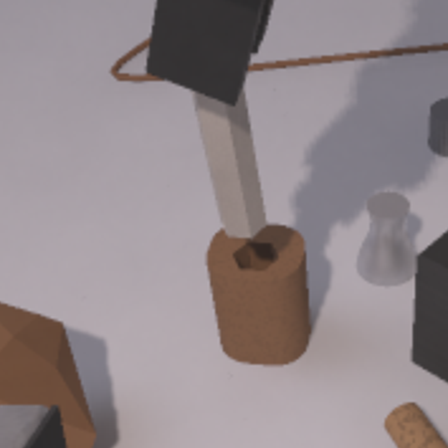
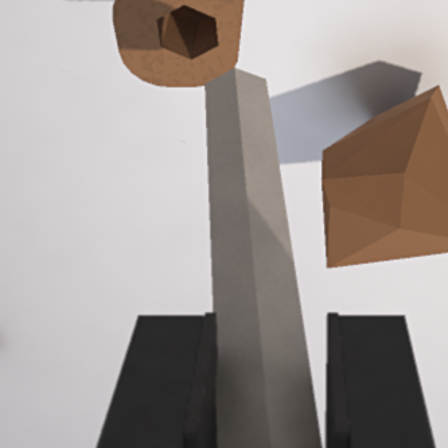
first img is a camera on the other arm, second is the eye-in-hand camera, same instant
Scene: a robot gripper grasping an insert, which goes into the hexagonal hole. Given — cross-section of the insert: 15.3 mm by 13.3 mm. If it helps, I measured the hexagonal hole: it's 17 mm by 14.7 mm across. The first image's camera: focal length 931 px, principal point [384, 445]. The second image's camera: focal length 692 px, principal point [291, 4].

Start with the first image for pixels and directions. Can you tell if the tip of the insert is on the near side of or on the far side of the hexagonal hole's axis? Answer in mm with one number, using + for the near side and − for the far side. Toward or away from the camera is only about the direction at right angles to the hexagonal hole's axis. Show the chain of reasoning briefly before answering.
The first image: leading end at [243, 222], hexagonal hole at [255, 256]
The second image: leading end at [236, 95], hexagonal hole at [187, 32]
Let g be the gap along the axis, d the offset away from the first image's camera, and s the offset to the right in the first image
s ≈ -2.7 mm
In the first image it looks 10.9 mm out along the axis: 0.77 g + 0.64 d = 10.9
In the second image it looks 13.1 mm across the axis (right is positive): -0.85 d - 0.53 s = 13.1
Solving: g = 25.6 mm, d = -13.7 mm
Final answer: 13.7
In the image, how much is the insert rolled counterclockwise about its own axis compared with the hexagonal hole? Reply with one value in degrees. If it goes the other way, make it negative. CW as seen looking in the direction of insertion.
-1
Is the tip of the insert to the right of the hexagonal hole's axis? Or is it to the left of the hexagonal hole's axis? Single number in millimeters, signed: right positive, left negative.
-2.7
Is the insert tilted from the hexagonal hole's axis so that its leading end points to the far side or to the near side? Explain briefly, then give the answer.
If it were straight, the insert would be seen about 52° from end-on
It's seen about 45° from end-on
Its rear end leans 52 - 45 = 7° to the near side, so its leading end points to the far side
Final answer: Far side
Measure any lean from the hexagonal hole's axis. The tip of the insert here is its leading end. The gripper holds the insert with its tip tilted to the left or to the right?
The tip is tilted to the right.
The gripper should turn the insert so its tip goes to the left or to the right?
So the tip goes to the left.
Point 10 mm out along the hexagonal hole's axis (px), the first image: [253, 233]
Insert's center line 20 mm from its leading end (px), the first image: [234, 174]
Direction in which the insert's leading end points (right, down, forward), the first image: [0.01, 0.52, 0.86]
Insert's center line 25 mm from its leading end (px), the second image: [244, 181]
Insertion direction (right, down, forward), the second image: [0.00, -0.54, 0.84]
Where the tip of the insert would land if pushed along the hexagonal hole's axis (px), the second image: [243, 27]
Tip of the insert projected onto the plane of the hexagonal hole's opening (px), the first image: [251, 282]
